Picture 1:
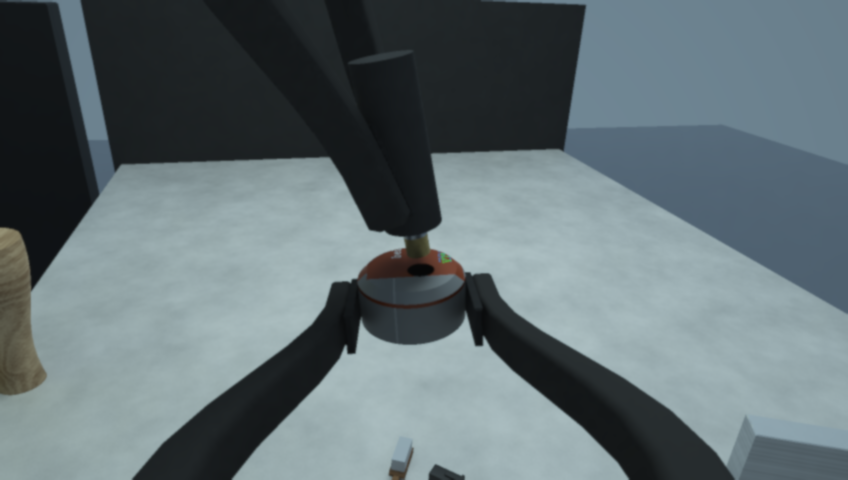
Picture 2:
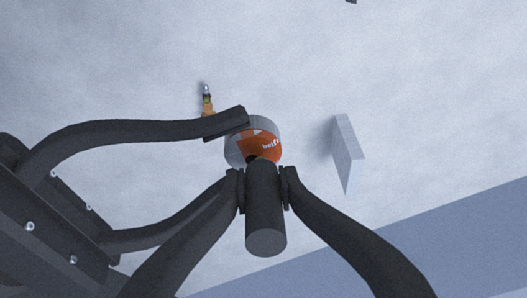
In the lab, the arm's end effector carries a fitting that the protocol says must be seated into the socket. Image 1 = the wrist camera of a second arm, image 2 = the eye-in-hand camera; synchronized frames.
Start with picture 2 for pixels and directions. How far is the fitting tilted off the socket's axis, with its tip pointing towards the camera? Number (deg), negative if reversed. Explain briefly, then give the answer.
If it were straight, the fitting would be seen about 43° from end-on
It's seen about 36° from end-on
Its tail end leans 43 - 36 = 7° closer to the camera, so its tip points farther from the camera
Answer: -7
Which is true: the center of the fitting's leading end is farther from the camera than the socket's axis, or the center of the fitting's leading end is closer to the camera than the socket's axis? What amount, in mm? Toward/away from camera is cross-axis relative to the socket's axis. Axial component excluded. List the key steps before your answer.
Picture 2: tip at (260, 161), socket at (252, 160)
Picture 1: tip at (418, 253), socket at (420, 269)
Let g be the gap along the axis, d the offset away from picture 2's camera, and s the offset to the right in picture 2
s ≈ 4.6 mm
In picture 2 it looks 0.9 mm out along the axis: 0.68 g + 0.73 d - 0.01 s = 0.9
In picture 1 it looks 5.1 mm out along the axis: 0.87 g - 0.13 d + 0.47 s = 5.1
Solving: g = 3.1 mm, d = -1.6 mm
Answer: 1.6 mm closer
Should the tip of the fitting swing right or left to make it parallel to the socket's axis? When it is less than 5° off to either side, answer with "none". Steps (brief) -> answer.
Tip at (260, 161)
50 mm back along its center line: (265, 230)
If it were straight, that would be at (266, 240)
The difference has a component of 0.7 px left
At about 2.35 px/mm, that's 0.7 / 2.35 = 0.3 mm
Its tail end leans asin(0.3 / 50) = 0° that way
Answer: none
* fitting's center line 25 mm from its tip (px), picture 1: (403, 174)
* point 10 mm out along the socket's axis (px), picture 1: (419, 239)
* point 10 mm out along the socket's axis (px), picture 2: (252, 173)
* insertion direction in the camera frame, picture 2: [-0.05, -0.66, 0.75]
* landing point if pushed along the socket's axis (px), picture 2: (260, 157)
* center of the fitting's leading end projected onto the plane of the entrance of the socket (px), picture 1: (419, 262)
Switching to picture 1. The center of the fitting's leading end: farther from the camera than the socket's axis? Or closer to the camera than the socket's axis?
farther
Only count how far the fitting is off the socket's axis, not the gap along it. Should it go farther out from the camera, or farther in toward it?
Farther in toward the camera, 4.9 mm.
